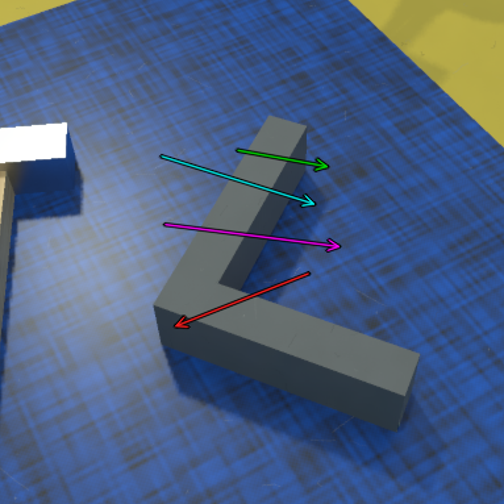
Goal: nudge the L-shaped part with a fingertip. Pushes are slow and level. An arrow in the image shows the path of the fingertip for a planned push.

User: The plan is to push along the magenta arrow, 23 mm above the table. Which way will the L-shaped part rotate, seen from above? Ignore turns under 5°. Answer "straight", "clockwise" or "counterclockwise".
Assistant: clockwise
